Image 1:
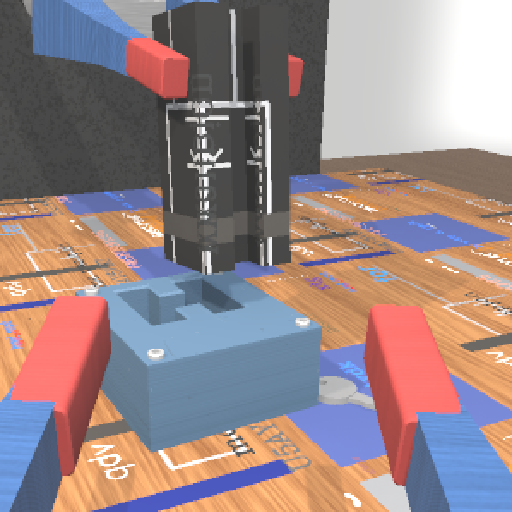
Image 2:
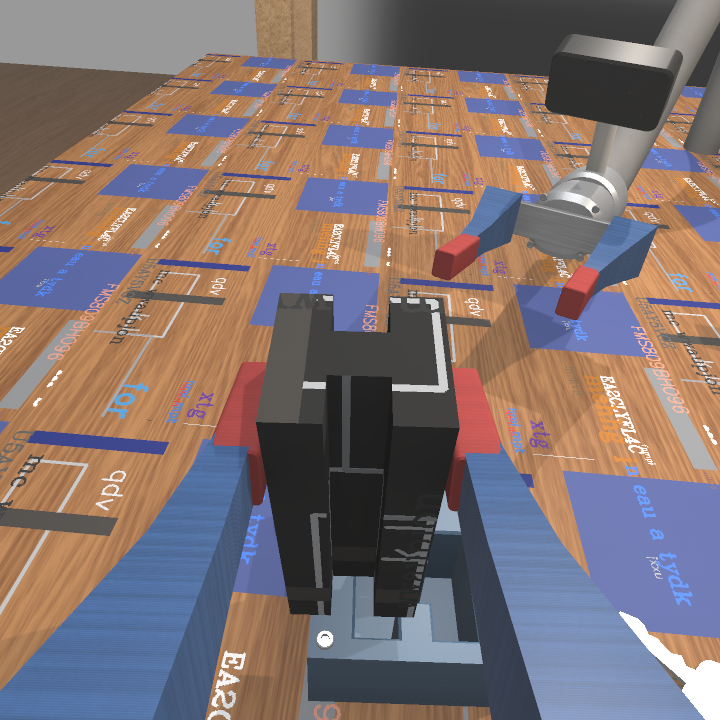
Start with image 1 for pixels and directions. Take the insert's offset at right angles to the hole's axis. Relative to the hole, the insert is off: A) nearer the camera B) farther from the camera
B

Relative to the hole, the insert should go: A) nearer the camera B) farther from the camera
A

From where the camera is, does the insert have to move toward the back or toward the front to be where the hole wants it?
front

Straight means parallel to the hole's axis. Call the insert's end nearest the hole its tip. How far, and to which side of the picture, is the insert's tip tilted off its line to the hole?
2° to the right

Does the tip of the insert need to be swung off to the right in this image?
No.

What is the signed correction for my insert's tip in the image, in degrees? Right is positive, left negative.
-2°

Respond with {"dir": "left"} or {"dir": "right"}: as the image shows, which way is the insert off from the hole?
{"dir": "right"}

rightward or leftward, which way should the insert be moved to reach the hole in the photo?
leftward

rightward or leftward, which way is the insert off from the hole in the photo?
rightward

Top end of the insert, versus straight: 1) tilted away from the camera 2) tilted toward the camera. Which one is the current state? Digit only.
1

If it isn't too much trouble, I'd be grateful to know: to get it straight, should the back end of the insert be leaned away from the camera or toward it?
Toward
